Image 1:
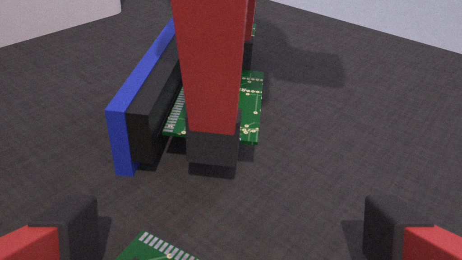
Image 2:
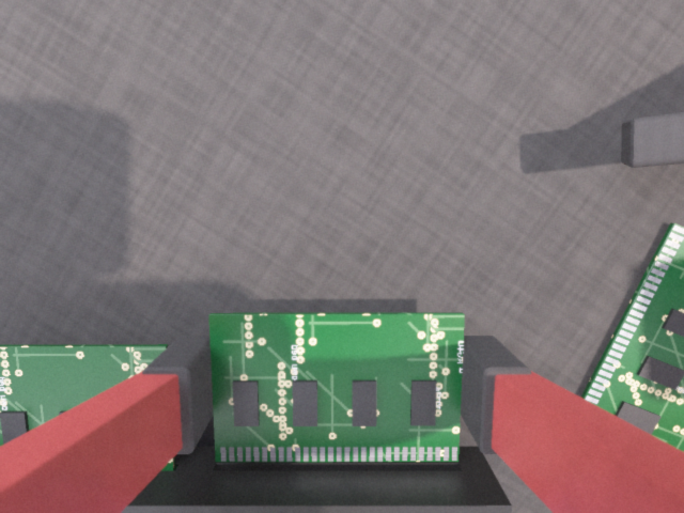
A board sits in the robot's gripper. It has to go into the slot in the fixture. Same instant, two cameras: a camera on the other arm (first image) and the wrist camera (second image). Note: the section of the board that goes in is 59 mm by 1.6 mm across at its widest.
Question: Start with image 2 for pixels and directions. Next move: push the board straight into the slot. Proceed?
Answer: Yes. It's lined up and straight, so push it straight in.
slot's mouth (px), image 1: (175, 95)
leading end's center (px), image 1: (179, 94)
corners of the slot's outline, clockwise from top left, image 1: (188, 63), (188, 68), (156, 137), (156, 131)
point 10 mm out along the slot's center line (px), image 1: (196, 97)
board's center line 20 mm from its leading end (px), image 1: (222, 99)
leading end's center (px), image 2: (337, 460)
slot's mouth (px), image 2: (337, 466)
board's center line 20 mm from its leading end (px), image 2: (336, 383)
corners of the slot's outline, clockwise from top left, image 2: (216, 463), (458, 463), (461, 470), (213, 470)
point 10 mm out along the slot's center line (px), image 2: (337, 428)
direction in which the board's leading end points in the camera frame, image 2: [0.00, 0.99, 0.15]
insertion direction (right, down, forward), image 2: [0.00, 0.99, 0.15]
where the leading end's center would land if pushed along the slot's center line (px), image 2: (337, 467)
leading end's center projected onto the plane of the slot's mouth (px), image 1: (175, 94)
